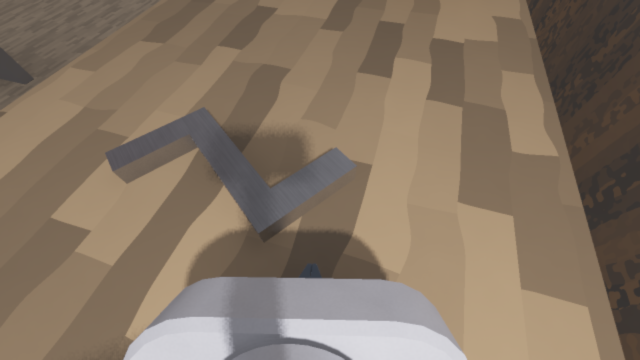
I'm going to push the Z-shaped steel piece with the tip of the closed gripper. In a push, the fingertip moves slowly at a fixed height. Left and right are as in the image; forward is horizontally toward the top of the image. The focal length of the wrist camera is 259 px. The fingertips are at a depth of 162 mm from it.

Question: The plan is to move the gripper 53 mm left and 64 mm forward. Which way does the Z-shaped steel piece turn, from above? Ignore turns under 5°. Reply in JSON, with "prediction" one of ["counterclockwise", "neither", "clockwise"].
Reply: {"prediction": "neither"}

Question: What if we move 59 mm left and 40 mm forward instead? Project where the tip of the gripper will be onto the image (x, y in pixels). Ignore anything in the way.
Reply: (231, 210)
